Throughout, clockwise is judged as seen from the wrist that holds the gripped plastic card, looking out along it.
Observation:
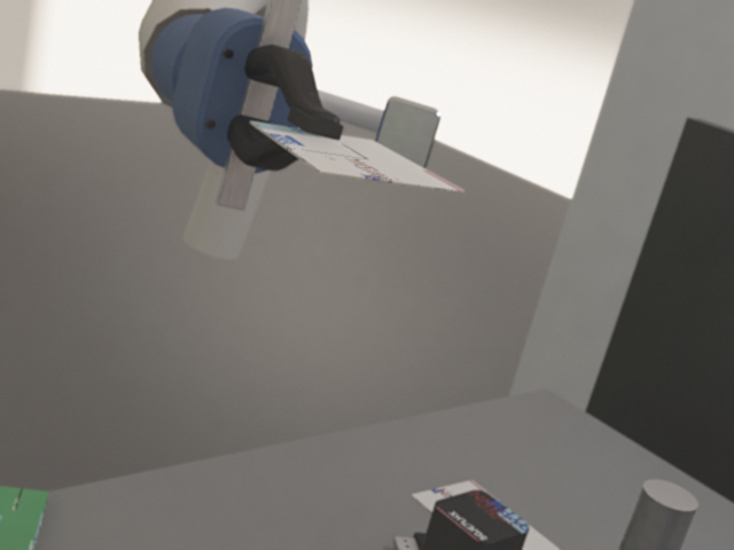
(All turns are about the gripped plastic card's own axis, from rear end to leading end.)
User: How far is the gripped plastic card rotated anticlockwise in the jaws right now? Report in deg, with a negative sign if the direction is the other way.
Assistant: -5

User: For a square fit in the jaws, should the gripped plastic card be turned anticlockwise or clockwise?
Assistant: Anticlockwise

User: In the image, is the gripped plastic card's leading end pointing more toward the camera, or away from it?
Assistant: Toward
